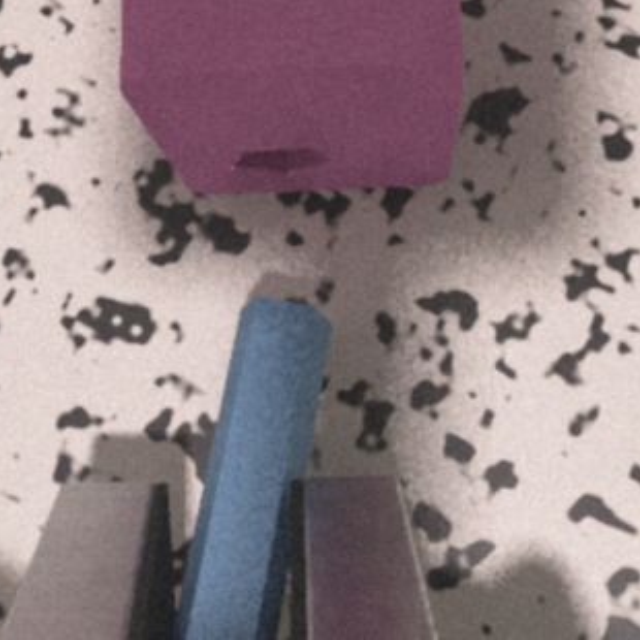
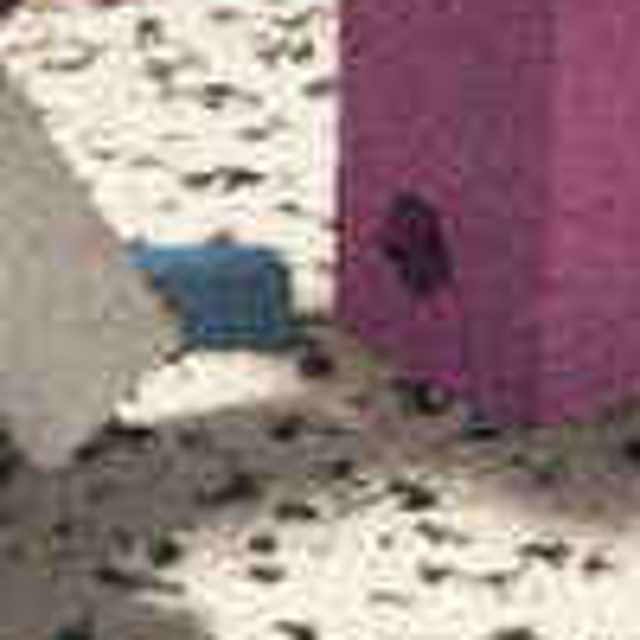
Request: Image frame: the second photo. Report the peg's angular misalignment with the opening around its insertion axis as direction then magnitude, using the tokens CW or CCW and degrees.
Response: CW 4
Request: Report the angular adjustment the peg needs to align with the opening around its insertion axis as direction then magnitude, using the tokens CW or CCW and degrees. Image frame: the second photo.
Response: CCW 4
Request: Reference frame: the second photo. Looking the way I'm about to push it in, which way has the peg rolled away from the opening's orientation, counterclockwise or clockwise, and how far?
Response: Clockwise, 4°.
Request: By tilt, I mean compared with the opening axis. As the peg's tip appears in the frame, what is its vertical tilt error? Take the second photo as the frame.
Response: Tip tilted down
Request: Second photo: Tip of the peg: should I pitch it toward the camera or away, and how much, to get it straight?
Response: Away, 6°
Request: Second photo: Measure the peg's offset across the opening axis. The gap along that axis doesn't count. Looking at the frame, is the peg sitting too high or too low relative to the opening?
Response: Too low
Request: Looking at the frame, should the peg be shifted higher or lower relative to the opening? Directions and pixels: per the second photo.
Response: Higher
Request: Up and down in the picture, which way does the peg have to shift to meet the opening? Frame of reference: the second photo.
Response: Up
